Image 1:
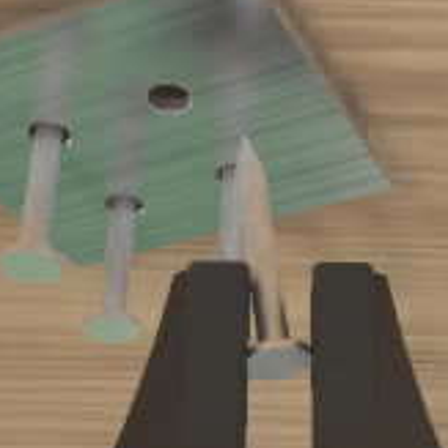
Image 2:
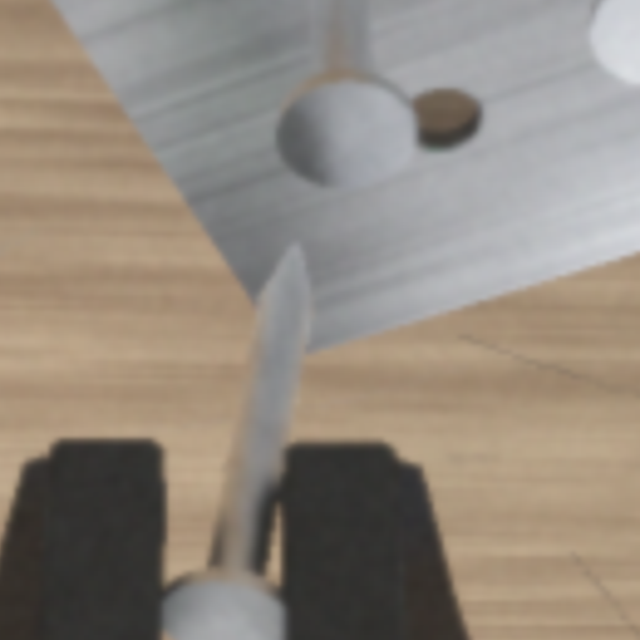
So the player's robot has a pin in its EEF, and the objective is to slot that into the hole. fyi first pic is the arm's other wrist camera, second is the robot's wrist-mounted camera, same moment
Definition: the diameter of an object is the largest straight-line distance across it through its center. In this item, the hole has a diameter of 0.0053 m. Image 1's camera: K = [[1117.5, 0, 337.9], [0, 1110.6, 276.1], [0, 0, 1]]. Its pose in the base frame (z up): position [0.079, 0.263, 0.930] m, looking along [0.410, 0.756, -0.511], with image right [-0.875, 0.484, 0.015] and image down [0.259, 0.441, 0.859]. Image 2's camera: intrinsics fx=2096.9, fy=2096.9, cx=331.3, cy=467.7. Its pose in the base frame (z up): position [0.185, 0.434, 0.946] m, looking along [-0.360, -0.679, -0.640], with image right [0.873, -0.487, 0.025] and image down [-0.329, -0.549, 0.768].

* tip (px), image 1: (244, 136)
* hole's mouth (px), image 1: (168, 99)
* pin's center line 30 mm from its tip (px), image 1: (276, 360)
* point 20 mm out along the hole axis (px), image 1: (158, 232)
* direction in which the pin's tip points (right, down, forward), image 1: [-0.16, -0.85, 0.50]
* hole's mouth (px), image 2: (442, 121)
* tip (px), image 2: (296, 245)
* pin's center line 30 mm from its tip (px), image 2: (228, 616)
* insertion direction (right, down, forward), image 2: [-0.03, -0.77, 0.64]
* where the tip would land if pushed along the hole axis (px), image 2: (294, 158)
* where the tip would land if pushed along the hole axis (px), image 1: (246, 82)
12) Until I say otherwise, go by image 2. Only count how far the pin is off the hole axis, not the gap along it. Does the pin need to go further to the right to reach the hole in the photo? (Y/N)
Y
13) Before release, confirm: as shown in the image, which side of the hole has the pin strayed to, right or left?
Left
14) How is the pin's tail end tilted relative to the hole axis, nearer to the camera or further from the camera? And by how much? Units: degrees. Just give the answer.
nearer, 1°
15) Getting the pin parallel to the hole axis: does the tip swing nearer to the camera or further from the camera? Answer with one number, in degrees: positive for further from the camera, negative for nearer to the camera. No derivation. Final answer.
-1
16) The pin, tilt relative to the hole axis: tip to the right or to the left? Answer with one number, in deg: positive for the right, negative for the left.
8
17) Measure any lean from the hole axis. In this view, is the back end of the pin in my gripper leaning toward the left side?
Yes
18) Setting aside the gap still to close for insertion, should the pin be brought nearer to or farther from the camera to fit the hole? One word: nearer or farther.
nearer
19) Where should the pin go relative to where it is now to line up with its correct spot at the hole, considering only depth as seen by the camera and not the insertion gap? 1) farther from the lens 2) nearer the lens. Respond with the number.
2
